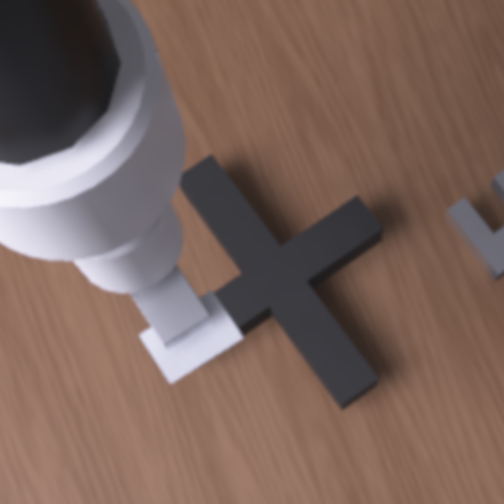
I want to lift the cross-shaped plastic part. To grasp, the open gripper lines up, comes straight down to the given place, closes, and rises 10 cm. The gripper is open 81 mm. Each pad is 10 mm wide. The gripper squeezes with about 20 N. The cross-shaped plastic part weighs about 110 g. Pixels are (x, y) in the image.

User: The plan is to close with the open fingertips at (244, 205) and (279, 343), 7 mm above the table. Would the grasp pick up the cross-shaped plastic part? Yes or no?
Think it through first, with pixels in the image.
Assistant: Way in: a finger hits the cross-shaped plastic part at (240, 192).
Answer: No
